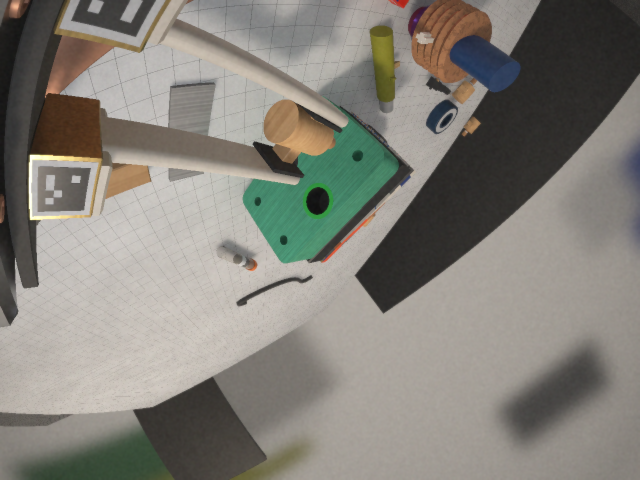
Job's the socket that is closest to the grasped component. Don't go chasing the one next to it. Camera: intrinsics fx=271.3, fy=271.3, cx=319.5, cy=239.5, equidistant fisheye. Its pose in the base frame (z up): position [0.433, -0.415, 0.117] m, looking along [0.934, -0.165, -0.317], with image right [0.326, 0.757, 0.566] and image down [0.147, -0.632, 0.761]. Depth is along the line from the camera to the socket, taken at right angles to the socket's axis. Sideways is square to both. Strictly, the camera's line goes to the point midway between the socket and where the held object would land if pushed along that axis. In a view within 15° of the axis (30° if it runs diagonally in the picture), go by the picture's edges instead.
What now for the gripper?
It's lined up and straight, so guide it straight in.

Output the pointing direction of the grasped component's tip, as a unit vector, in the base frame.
[0.95, 0.31, 0.00]

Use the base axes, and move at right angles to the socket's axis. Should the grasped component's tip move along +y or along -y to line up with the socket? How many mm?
0 mm

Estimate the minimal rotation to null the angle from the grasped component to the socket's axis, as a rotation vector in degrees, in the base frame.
[0, 0, 0]
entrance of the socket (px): (357, 155)
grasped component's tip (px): (330, 142)
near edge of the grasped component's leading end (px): (335, 145)
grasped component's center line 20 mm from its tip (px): (303, 130)
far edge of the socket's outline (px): (352, 153)
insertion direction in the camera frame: [0.55, -0.06, 0.84]
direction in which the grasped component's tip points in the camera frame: [0.55, -0.05, 0.83]
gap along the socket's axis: 28 mm
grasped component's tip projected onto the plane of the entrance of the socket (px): (357, 155)
